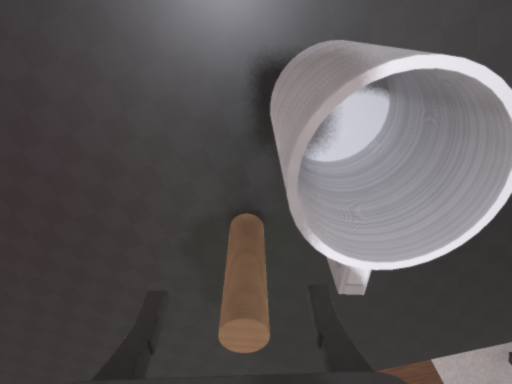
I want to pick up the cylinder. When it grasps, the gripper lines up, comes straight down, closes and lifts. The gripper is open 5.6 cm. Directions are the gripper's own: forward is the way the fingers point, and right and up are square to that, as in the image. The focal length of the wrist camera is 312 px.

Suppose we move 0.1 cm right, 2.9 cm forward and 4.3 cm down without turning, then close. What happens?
It's held firmly, and lifts cleanly.

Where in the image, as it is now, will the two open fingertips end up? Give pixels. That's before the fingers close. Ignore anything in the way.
(195, 313) and (297, 310)
